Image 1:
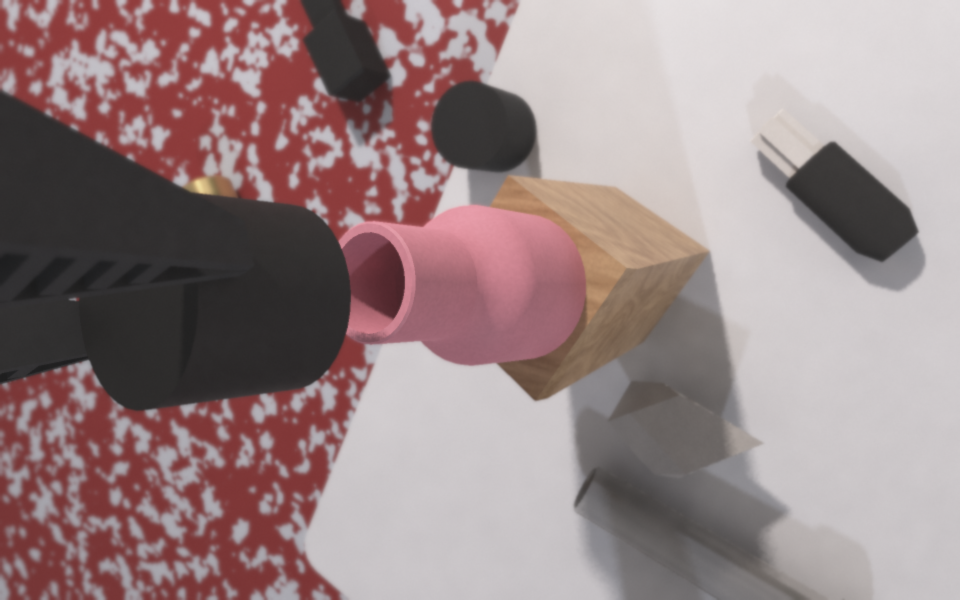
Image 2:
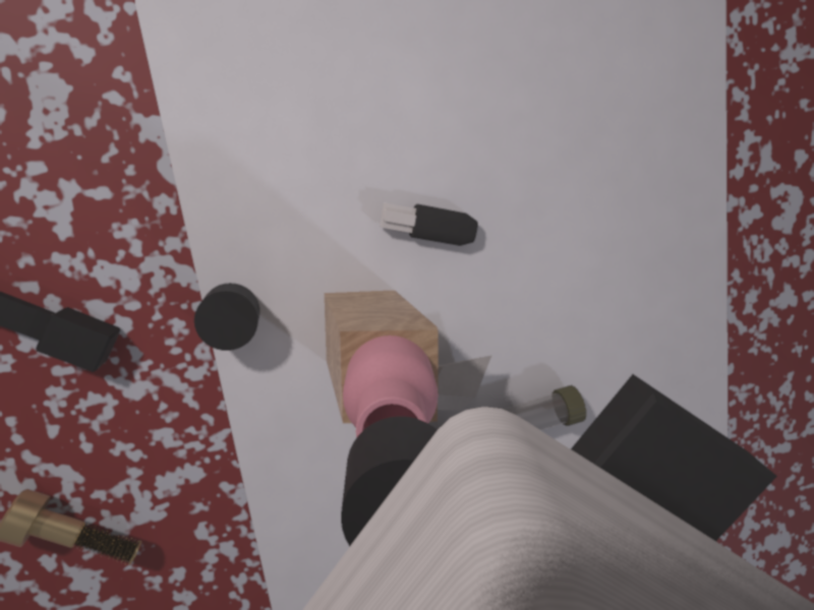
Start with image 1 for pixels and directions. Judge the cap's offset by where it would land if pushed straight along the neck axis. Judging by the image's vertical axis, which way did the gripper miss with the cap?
Down
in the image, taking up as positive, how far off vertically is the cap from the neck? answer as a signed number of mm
-2.4 mm
